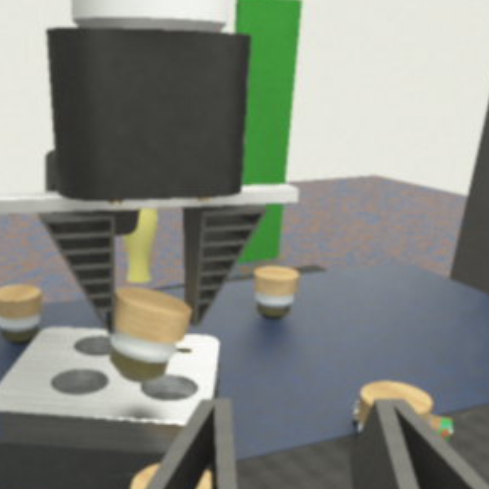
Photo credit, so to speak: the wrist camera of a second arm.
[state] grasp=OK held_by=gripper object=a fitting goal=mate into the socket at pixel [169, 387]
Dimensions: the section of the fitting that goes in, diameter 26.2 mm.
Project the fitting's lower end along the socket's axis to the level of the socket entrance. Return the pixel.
(135, 395)
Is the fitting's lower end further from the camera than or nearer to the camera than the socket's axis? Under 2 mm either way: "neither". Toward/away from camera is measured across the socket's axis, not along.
Nearer
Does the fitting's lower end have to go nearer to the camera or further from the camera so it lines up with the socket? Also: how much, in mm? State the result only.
8 mm further
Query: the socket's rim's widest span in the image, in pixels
59
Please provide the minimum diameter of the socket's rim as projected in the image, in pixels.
27
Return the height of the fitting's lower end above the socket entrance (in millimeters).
10
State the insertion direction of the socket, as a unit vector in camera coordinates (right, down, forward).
[-0.02, 0.89, 0.46]
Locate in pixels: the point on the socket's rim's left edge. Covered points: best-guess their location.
(140, 387)
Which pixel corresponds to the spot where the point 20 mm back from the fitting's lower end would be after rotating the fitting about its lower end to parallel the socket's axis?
(134, 334)
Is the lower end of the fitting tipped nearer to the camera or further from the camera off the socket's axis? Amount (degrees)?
4° nearer
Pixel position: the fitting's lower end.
(134, 376)
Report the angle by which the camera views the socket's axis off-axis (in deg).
63
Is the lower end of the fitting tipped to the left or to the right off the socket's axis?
Left
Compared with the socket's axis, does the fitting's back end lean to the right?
Yes
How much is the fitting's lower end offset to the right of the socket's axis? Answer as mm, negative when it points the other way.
-16
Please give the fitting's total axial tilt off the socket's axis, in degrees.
14
